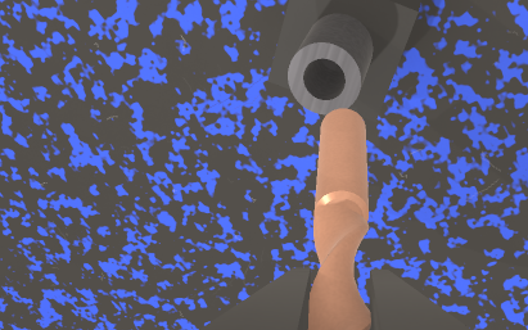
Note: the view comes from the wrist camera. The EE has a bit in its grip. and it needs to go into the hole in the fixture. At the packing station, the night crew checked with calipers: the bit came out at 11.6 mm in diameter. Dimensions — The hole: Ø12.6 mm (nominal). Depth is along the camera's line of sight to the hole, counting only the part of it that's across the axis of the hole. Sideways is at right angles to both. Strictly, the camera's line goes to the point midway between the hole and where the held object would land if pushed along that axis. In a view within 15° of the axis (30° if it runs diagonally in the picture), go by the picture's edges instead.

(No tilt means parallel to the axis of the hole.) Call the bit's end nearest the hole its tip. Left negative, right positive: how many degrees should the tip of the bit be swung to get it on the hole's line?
8°

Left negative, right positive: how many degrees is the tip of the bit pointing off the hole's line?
-8°

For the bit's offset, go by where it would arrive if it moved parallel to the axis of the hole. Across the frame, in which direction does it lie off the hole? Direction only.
right

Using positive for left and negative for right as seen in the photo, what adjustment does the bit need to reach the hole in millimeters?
+9.9 mm

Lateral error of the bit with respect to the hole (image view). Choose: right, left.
Right
